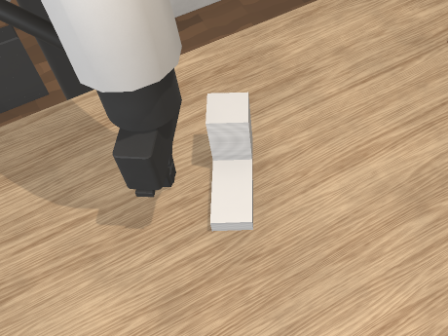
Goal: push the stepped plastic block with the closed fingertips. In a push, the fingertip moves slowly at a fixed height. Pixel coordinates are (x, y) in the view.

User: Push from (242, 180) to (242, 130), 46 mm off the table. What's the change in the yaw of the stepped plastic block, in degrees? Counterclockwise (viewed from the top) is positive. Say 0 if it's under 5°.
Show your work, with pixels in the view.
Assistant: In the view, it goes mostly up.
The center of mass is at (231, 149). Projected to the push's height, it's at (229, 135).
The push's line passes right of the center of mass.
Pushing up, right of the center of mass, turns it counterclockwise.
Answer: 19
